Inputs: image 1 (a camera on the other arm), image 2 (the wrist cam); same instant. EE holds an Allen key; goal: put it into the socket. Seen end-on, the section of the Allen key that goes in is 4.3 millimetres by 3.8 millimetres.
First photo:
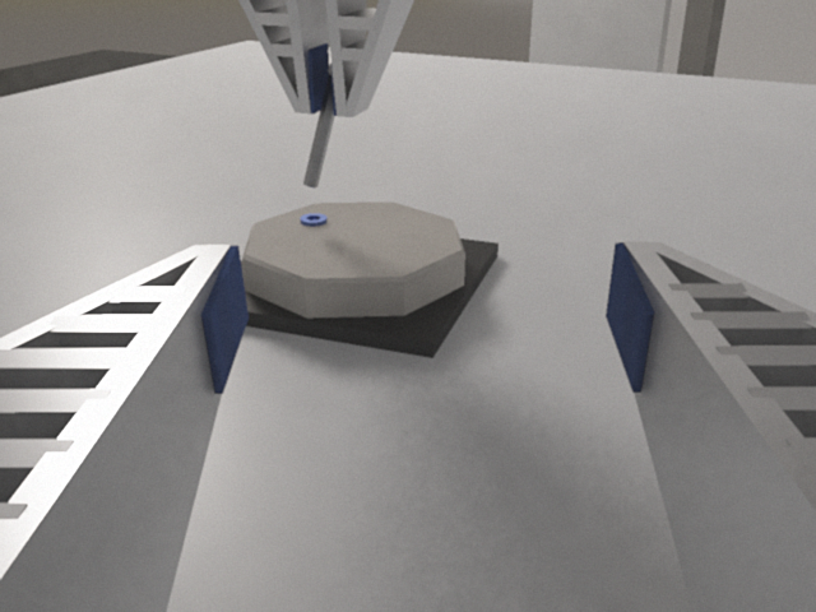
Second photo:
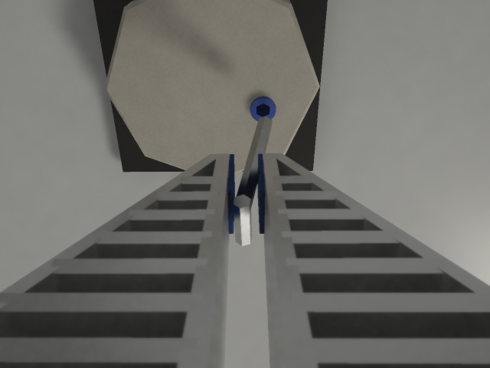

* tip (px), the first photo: [310, 186]
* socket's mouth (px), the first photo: [313, 217]
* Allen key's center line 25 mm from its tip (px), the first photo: [330, 99]
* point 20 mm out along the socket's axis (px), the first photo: [310, 150]
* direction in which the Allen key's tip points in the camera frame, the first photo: [-0.26, 0.92, 0.28]
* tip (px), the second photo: [265, 121]
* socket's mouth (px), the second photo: [263, 110]
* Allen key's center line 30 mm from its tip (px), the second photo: [244, 197]
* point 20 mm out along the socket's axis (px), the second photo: [265, 138]
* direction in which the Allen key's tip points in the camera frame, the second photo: [0.21, -0.70, 0.69]
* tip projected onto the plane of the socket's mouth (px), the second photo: [264, 109]
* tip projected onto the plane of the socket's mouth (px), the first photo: [311, 218]

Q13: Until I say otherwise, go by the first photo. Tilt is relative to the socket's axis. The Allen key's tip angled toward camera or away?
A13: toward

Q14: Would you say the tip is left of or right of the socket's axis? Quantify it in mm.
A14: 0 mm

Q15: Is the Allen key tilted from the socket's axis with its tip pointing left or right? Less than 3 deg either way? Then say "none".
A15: left

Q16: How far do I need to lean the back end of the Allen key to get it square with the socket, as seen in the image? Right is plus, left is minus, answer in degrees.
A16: -16°
